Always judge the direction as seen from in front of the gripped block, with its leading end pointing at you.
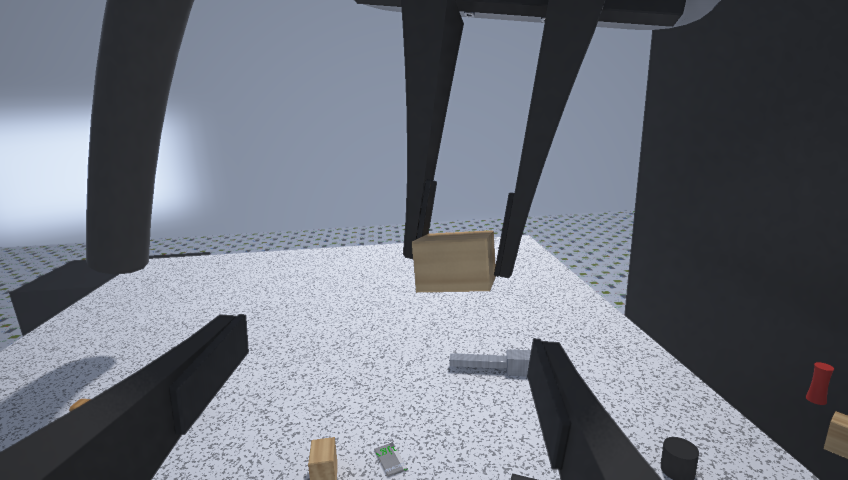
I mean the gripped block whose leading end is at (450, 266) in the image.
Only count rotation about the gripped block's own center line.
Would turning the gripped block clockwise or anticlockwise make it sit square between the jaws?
clockwise
